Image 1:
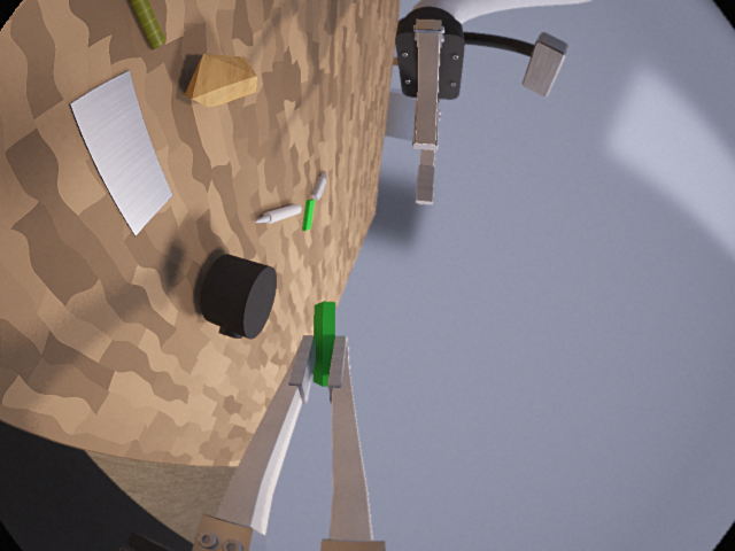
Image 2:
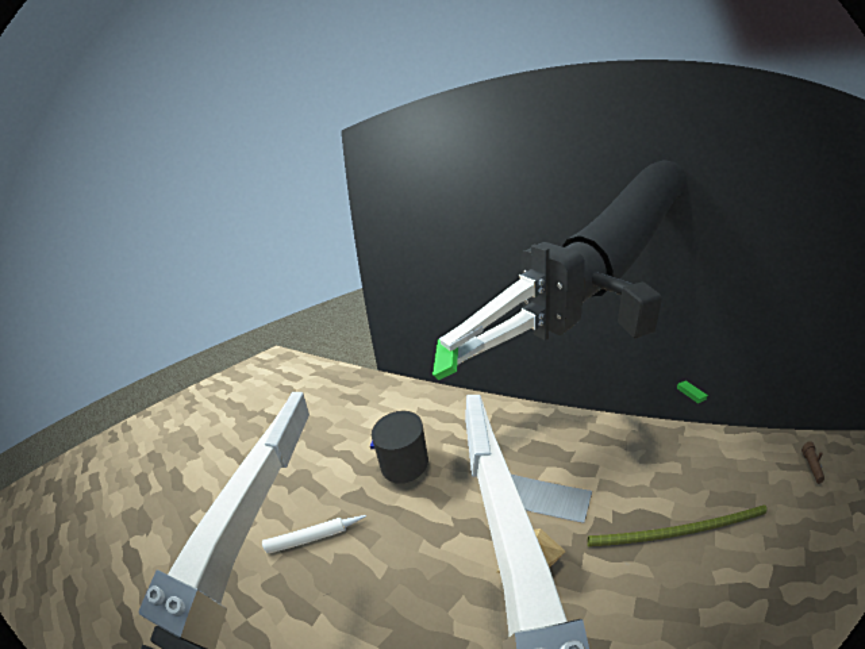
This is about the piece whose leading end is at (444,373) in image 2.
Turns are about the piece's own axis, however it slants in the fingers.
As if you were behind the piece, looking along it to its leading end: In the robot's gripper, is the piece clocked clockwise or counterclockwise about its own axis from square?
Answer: Clockwise

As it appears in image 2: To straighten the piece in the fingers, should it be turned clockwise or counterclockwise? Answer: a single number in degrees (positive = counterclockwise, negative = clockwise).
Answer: -27.1
